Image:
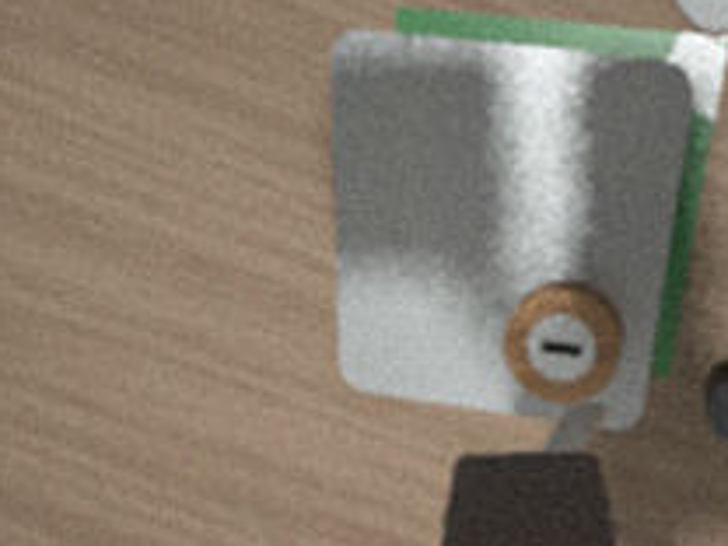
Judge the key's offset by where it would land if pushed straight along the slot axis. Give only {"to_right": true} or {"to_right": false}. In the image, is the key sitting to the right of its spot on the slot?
{"to_right": true}

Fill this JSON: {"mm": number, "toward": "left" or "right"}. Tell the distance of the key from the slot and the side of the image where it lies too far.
{"mm": 10.3, "toward": "right"}

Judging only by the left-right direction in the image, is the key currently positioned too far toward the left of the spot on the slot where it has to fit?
No

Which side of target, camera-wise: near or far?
Far.

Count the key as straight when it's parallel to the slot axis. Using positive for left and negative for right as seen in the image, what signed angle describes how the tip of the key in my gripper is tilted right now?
-6°
